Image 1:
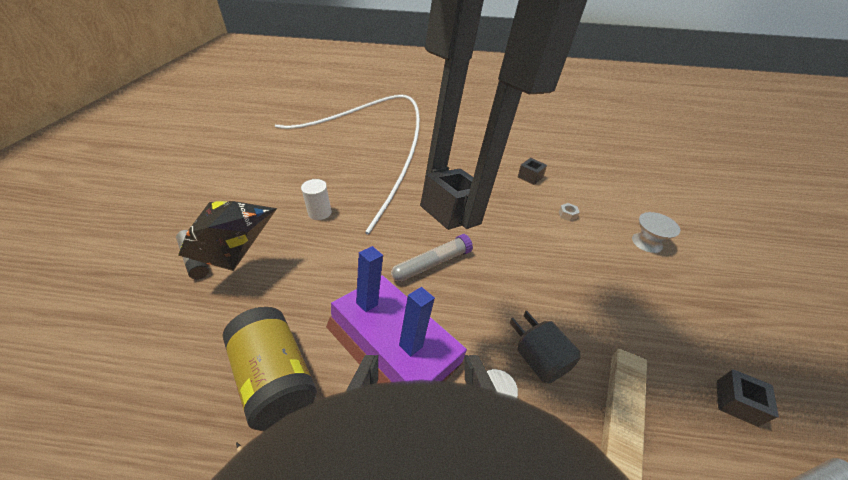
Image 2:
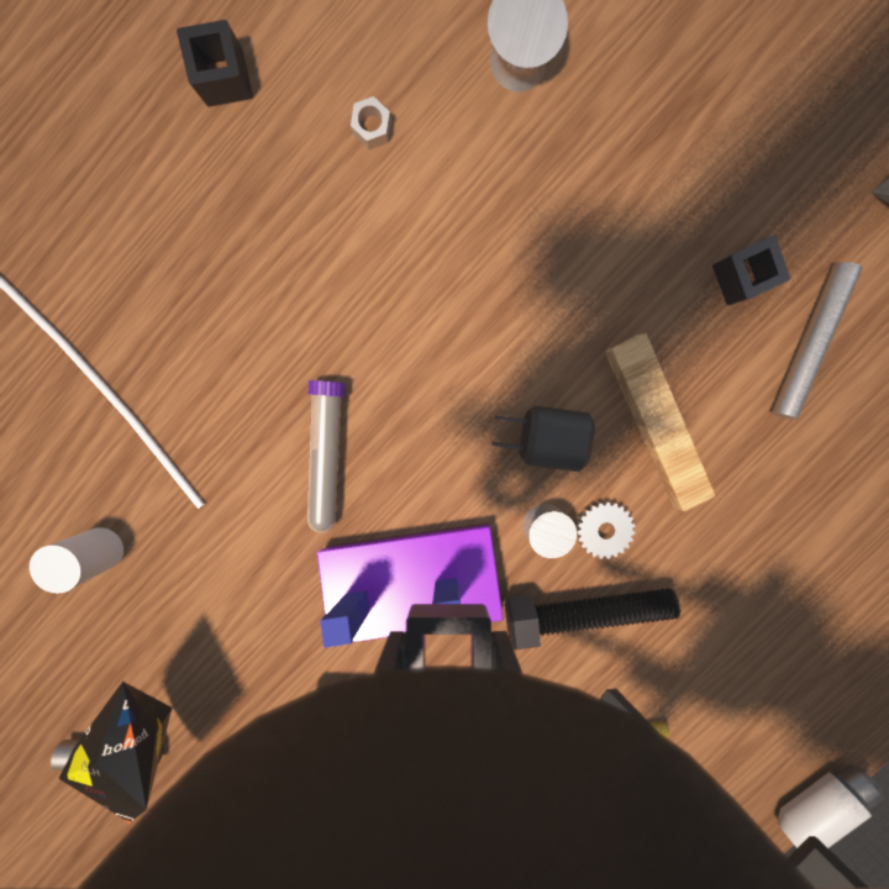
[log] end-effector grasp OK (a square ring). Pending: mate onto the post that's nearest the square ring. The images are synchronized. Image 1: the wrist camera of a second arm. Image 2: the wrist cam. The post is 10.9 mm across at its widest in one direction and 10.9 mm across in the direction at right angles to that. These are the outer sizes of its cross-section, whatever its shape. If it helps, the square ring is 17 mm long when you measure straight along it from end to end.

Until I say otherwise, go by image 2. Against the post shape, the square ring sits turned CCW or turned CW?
CW

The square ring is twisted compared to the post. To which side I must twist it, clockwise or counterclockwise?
Counterclockwise

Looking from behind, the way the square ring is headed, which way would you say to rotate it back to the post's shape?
Counterclockwise.

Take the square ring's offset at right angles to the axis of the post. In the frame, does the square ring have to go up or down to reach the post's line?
It has to go down in the frame.
